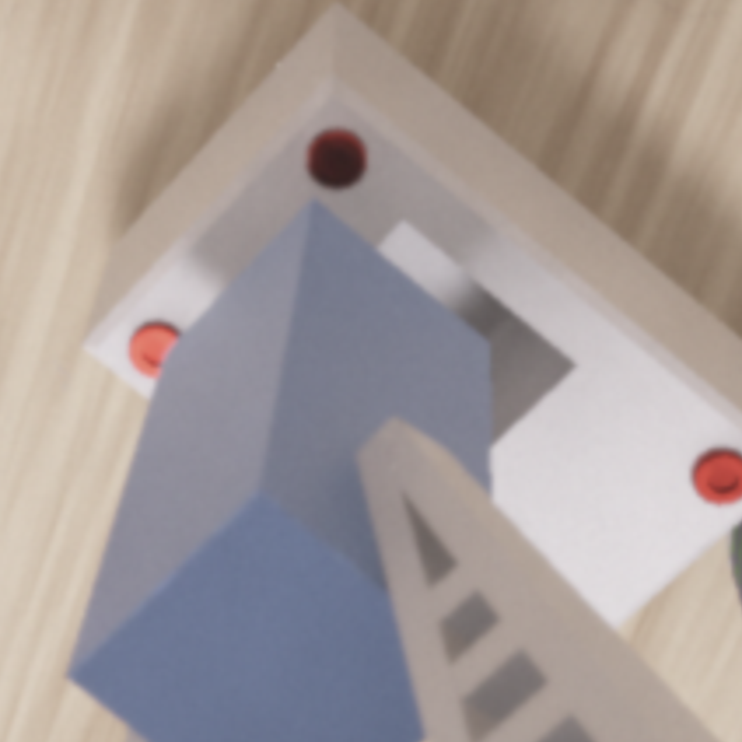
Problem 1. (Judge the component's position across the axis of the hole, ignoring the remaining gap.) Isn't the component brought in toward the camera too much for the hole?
Yes
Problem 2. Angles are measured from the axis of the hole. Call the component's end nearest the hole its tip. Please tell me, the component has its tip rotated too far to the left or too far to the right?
Too far to the right.
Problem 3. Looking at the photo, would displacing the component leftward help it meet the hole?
No
